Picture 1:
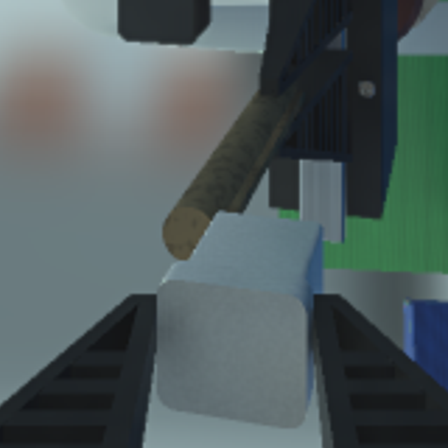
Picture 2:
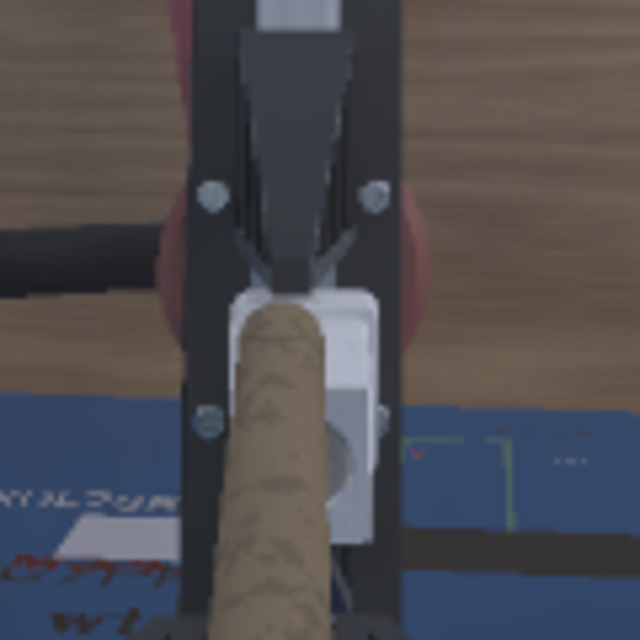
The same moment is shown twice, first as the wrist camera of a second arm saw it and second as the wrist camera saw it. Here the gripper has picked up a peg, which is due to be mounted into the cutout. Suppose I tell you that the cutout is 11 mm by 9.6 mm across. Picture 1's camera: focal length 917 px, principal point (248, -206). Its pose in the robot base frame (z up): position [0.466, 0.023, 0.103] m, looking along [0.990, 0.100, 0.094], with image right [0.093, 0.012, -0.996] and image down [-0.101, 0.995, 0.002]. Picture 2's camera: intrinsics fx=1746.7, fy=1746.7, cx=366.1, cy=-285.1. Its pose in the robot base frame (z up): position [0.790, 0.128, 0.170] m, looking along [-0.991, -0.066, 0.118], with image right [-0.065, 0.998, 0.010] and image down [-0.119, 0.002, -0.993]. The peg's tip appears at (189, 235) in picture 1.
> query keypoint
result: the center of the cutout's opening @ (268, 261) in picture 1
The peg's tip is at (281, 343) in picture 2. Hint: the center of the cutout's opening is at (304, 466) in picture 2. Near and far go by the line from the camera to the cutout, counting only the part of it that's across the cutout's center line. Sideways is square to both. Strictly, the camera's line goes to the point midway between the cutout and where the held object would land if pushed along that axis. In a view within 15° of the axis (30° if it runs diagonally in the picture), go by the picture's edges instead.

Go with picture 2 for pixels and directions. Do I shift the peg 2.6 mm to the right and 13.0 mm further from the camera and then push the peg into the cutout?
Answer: Yes. It's already straight, so go ahead.
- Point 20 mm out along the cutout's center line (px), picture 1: (292, 205)
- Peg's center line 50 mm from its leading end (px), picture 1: (259, 125)
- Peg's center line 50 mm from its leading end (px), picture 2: (271, 596)
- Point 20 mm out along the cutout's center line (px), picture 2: (303, 563)
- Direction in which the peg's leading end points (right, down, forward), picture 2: [-0.03, -0.02, 1.00]
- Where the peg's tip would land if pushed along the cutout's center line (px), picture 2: (281, 343)
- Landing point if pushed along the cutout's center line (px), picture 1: (188, 235)
